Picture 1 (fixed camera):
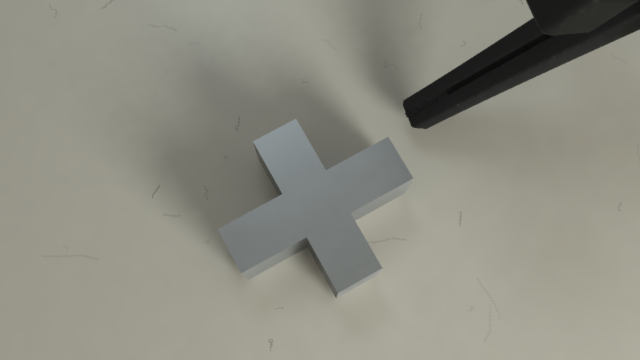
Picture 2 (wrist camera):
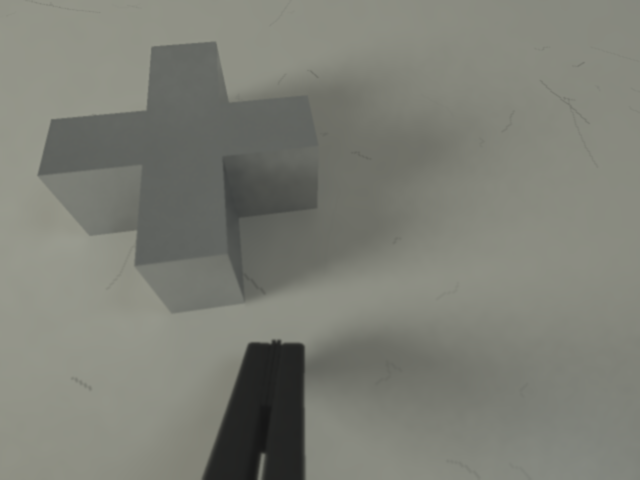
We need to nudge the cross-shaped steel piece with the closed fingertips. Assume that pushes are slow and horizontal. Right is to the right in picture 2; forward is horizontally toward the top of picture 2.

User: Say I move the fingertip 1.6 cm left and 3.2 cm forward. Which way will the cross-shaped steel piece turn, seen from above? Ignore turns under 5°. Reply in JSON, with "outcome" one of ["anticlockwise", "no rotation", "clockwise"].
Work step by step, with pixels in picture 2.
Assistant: The push goes from (277, 360) to (231, 258).
In picture 2, it goes mostly up.
The center of mass is at (195, 167). Projected to the push's height, it's at (201, 183).
The push's line passes through the center of mass.
Pushing up, through the center of mass, slides it with almost no turn.
Answer: {"outcome": "no rotation"}

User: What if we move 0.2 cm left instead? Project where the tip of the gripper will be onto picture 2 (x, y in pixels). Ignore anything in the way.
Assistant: (268, 360)

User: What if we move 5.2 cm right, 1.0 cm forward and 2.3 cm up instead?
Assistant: (485, 296)
